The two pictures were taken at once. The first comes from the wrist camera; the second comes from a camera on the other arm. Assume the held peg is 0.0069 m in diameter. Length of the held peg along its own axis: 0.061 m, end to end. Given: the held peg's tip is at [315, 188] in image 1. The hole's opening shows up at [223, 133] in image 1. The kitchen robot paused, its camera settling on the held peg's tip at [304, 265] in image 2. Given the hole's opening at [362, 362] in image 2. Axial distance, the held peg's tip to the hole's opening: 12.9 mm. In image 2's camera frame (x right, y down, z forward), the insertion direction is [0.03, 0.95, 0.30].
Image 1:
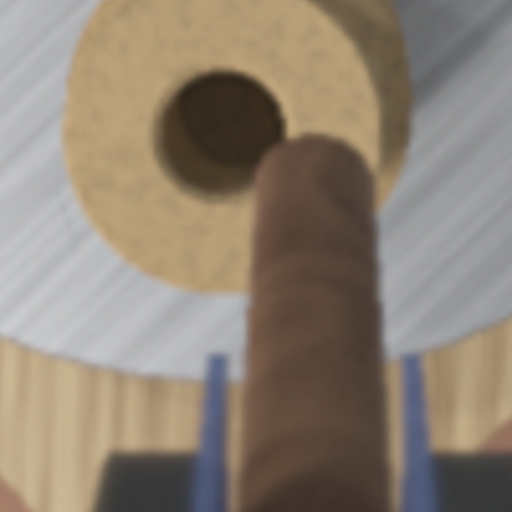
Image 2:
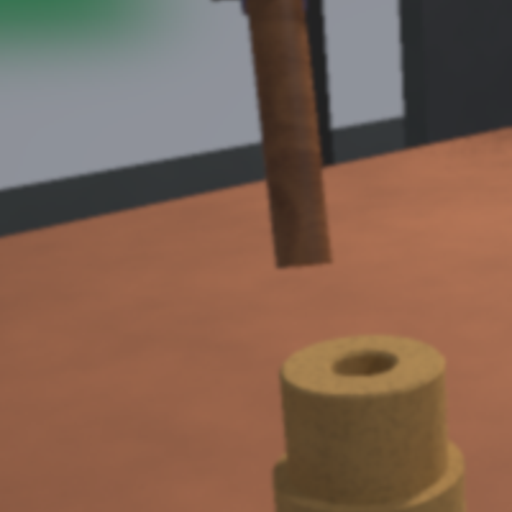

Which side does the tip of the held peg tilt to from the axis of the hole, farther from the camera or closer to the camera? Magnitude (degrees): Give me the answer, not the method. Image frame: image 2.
18 degrees closer
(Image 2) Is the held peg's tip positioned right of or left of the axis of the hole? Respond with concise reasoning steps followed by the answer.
Tip at [304, 265], hole at [362, 362]
Gap along the axis ≈ 12.9 mm
Pushed straight in, it lands at [311, 363]
Its miss has a component of 50.4 px left
Scale that way ≈ 7.98 px/mm
Offset = 50.4 / 7.98 = 6.3 mm
Final answer: left
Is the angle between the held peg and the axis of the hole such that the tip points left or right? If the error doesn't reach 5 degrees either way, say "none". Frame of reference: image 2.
none
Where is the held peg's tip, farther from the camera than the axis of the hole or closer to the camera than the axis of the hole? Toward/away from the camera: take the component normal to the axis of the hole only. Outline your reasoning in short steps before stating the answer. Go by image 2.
Tip at [304, 265], hole at [362, 362]
Gap along the axis ≈ 12.9 mm
Pushed straight in, it lands at [311, 363]
Its miss has a component of 3.3 px farther from the camera
Scale that way ≈ 2.89 px/mm
Offset = 3.3 / 2.89 = 1.1 mm
Final answer: farther
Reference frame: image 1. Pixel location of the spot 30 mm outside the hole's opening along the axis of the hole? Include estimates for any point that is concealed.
[176, 213]
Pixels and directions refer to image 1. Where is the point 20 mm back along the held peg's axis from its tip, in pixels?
[315, 379]
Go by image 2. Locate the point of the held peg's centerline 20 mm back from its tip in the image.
[285, 103]
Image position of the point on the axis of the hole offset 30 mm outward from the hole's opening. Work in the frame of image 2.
[347, 125]
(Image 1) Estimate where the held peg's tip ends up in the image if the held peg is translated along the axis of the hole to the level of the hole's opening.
[321, 156]
